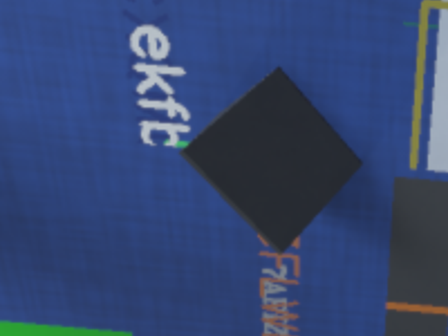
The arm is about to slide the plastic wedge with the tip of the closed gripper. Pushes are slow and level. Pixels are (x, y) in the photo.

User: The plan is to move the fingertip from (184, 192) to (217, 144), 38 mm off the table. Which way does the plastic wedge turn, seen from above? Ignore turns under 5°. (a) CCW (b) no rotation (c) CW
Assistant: c

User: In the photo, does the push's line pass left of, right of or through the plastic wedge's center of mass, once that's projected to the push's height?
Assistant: Left of it

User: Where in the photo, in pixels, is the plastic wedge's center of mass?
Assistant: (274, 158)
